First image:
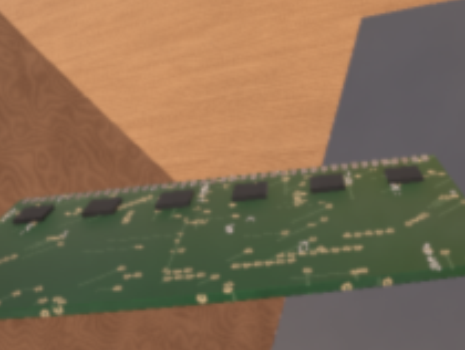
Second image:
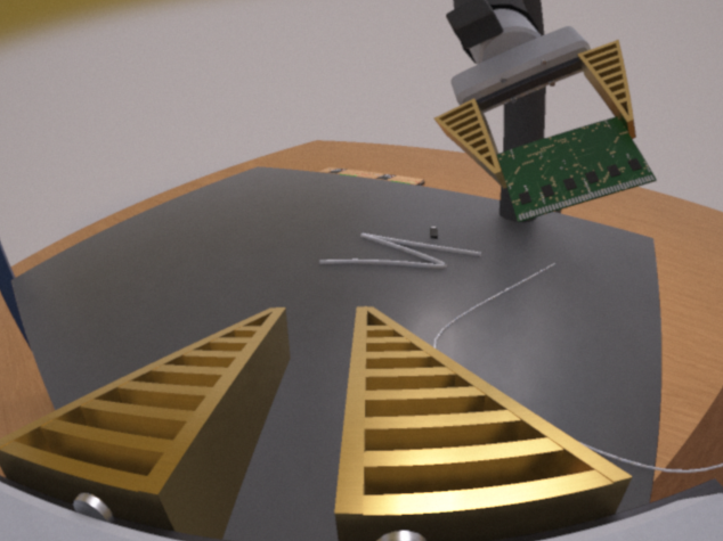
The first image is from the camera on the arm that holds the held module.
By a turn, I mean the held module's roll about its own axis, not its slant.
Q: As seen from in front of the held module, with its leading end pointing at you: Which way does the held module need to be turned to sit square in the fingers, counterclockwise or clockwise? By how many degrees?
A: 6 degrees counterclockwise
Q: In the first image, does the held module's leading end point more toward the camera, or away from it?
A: Away
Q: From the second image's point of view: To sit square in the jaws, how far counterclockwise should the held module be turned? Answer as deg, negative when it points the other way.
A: 6
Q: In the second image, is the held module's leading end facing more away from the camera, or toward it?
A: Toward
